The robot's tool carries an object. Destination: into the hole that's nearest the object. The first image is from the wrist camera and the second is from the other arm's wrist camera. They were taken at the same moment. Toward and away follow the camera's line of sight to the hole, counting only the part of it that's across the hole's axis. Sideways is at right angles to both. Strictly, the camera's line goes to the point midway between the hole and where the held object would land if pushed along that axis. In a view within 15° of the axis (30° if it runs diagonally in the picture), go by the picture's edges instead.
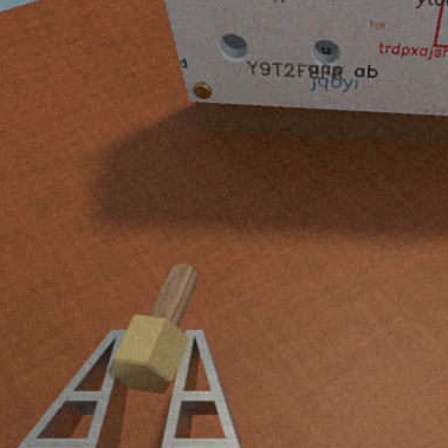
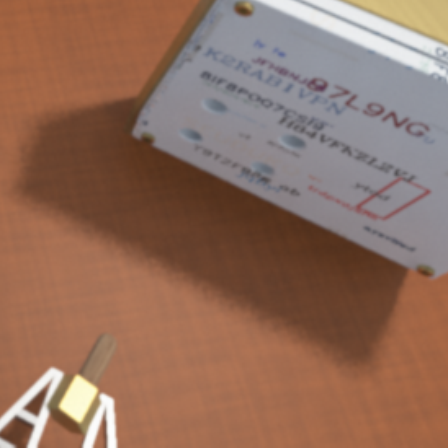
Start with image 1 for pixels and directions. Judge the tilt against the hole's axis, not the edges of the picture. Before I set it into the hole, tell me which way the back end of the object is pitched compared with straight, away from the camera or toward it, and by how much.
Toward the camera by 4°

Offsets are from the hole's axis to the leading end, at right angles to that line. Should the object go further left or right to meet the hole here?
right

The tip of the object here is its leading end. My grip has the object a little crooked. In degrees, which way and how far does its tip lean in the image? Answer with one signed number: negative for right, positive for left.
-11°

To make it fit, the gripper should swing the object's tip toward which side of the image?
Left
